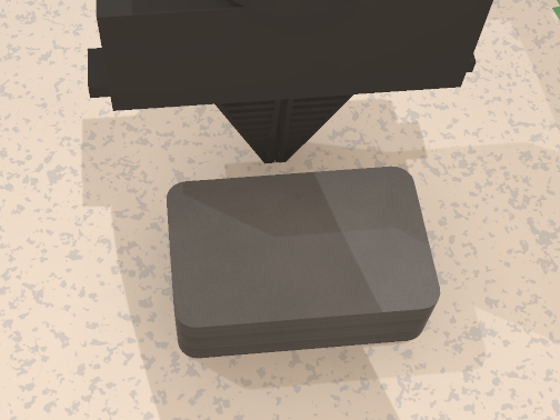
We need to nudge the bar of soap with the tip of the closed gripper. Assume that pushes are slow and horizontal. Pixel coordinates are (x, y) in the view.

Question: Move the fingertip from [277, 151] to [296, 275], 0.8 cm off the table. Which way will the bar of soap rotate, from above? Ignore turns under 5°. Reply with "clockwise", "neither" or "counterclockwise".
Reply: neither
